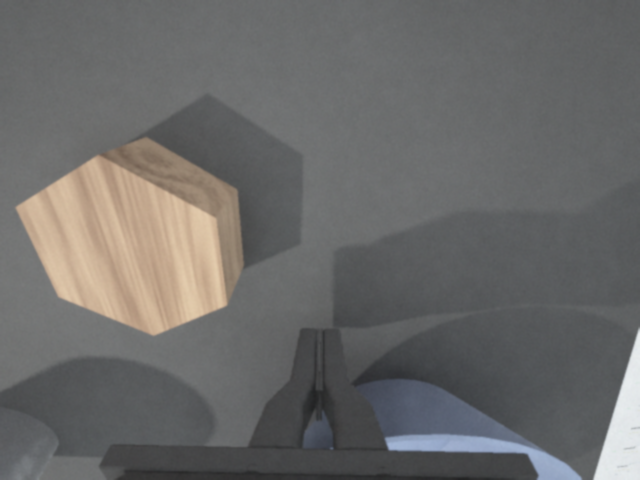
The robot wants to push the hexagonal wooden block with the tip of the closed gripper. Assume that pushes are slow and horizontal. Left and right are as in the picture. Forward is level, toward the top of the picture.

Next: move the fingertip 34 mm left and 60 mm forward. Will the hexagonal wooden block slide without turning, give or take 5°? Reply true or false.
false
